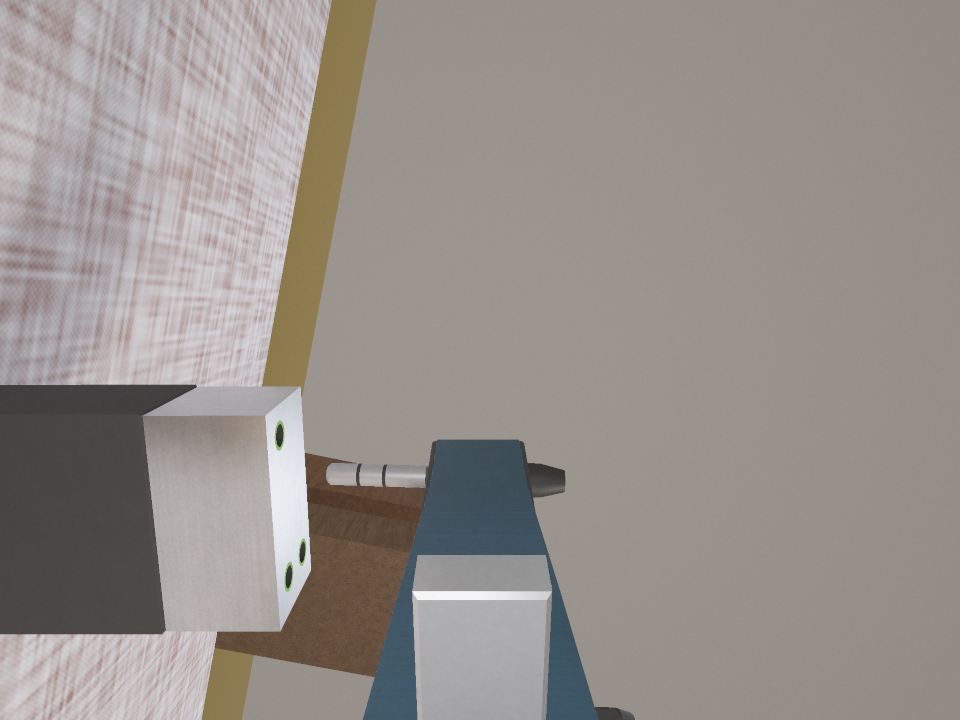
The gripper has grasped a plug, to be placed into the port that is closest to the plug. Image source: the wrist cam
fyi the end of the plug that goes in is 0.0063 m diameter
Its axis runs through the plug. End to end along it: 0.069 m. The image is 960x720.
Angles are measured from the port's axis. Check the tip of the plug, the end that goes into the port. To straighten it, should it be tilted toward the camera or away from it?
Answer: Toward the camera
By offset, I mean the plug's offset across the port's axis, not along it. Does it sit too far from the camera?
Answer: Yes.
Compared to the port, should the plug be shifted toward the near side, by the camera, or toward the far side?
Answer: Toward the near side, 2.3 mm.
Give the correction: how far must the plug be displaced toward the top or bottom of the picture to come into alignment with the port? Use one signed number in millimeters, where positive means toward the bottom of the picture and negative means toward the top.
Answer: -11.1 mm
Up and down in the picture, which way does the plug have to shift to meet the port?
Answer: Up
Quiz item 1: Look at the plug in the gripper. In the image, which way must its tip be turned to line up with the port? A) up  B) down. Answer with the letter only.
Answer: B
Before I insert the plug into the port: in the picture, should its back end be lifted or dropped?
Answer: Lifted
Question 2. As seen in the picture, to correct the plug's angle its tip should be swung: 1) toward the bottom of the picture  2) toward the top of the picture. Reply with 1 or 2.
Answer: 1
